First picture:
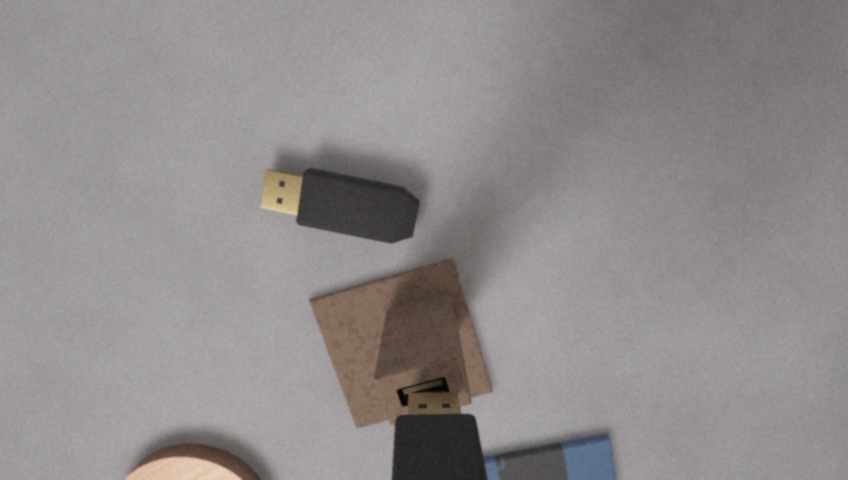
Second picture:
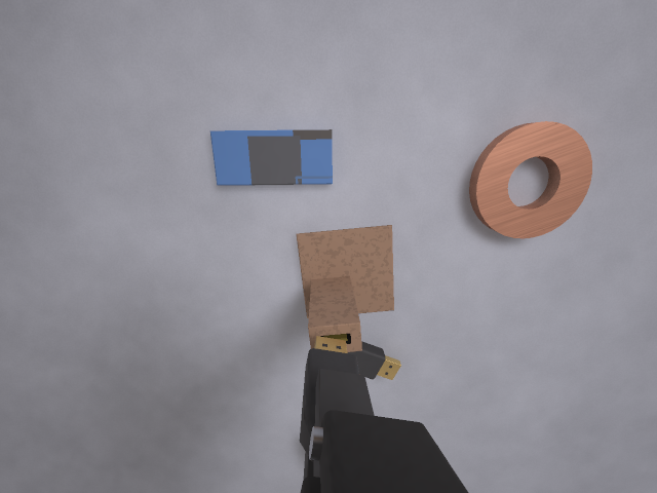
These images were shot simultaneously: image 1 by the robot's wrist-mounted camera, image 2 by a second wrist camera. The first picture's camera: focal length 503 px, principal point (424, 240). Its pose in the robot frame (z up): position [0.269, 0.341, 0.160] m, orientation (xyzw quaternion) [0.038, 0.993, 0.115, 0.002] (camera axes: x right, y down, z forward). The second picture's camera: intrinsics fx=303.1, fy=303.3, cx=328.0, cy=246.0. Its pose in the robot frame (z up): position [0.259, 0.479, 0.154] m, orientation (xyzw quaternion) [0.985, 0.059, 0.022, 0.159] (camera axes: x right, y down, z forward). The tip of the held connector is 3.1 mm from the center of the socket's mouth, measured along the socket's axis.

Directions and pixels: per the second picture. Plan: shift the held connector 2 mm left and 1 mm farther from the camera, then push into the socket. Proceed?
Not yet. That move goes the wrong way. Swing the held connector's tail end 3 degrees farther from the camera, pivoting on its tip. Roll it 16 degrees counterclockwise, as seen from its tail end. Shift the held connector 2 mm right and 1 mm farther from the camera. Then push it straight in.
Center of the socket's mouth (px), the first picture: (423, 391)
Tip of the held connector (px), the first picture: (433, 400)
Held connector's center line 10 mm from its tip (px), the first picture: (435, 426)
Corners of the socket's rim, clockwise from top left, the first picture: (395, 389), (445, 375), (450, 394), (401, 407)
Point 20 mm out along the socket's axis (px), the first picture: (423, 442)
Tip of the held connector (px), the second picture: (330, 342)
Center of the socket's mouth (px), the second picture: (335, 339)
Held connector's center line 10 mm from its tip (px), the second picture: (330, 358)
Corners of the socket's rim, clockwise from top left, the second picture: (319, 335), (350, 333), (351, 343), (320, 346)
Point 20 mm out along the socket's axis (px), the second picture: (338, 375)
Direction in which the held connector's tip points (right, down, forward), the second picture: [-0.02, -0.27, 0.96]
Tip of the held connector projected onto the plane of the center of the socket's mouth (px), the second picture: (329, 338)
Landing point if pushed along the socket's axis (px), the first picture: (433, 393)
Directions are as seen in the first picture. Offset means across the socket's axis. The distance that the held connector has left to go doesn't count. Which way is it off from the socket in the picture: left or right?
Right
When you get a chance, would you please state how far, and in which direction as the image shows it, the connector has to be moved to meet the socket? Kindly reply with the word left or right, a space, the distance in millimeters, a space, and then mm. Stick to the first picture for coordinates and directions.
left 2 mm
